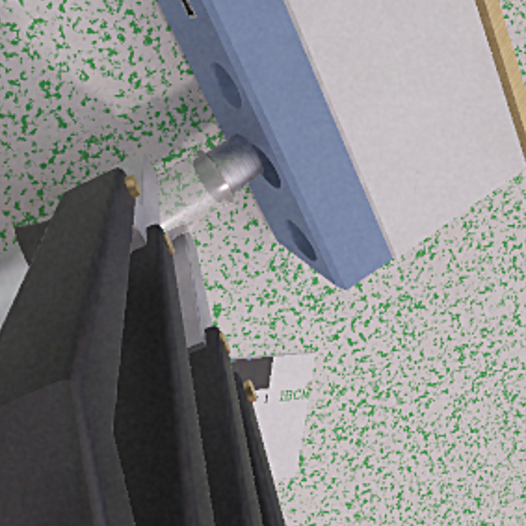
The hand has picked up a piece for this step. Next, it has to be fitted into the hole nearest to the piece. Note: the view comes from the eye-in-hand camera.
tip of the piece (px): (249, 153)
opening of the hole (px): (264, 166)
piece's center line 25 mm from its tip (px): (178, 198)
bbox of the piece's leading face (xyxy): [235, 134, 263, 173]
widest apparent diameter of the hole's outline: 53 px
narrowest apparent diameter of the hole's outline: 15 px
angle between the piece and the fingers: 72°
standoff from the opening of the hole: 1.7 mm
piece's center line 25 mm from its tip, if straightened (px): (178, 198)
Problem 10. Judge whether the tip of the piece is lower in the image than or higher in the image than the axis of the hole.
higher
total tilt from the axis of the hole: 0°
